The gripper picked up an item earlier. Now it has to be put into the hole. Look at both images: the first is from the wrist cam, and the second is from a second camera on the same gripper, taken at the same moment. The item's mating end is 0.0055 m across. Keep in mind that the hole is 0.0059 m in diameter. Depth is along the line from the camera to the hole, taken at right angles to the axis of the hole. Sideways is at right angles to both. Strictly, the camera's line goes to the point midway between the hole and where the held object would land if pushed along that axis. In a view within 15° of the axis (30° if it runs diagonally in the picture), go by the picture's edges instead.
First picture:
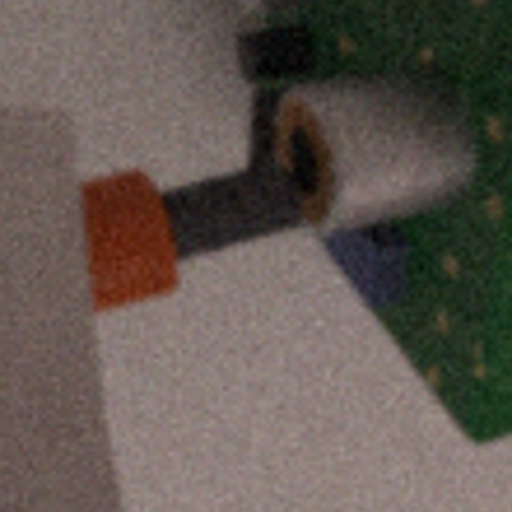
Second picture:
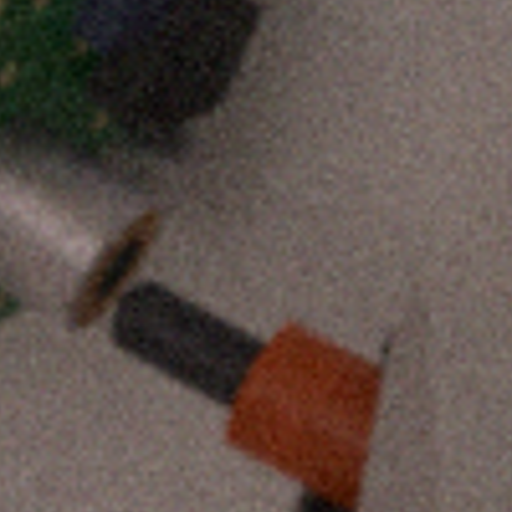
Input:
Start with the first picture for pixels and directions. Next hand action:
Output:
Tilt the item's back end 4° up in the image and 3° closer to the camera, pivoting on its tip. Move the item 2.1 mm up in the image and 3.2 mm farther from the camera. Then slide it straight in.
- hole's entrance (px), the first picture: (304, 162)
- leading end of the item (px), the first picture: (291, 192)
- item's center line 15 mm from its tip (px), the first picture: (103, 243)
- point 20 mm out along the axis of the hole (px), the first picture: (58, 208)
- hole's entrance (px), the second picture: (118, 268)
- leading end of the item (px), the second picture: (124, 308)
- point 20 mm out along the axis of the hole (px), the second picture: (350, 418)
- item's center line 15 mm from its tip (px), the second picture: (310, 409)
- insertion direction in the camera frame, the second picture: [-0.85, -0.48, 0.23]
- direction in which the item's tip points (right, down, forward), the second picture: [-0.88, -0.40, 0.25]
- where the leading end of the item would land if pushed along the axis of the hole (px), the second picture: (92, 286)
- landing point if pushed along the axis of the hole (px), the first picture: (324, 185)
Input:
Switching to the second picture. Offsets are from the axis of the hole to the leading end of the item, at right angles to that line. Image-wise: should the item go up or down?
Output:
Up
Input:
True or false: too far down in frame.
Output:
True
